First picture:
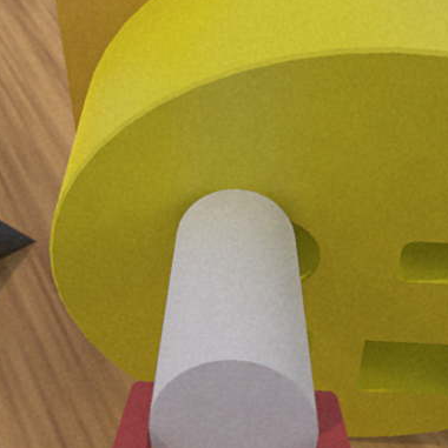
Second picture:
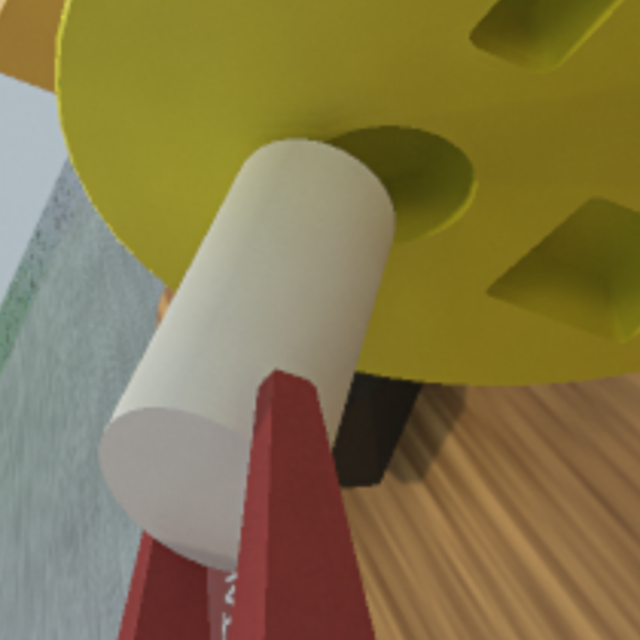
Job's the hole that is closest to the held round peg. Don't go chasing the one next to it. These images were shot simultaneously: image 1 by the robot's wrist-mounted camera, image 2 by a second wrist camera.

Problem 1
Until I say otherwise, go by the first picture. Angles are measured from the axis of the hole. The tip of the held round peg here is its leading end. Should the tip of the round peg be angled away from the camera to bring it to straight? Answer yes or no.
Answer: no
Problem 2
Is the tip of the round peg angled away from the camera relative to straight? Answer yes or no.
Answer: yes
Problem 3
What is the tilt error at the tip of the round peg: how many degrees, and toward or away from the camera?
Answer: 20° away from the camera
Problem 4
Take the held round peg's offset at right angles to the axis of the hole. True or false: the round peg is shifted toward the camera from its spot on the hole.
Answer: True
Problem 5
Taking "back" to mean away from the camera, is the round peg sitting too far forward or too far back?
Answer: too far forward
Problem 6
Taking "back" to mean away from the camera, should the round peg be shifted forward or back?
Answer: back
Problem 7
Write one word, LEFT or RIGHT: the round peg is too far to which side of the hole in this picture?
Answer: LEFT
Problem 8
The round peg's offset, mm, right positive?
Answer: -4.3 mm
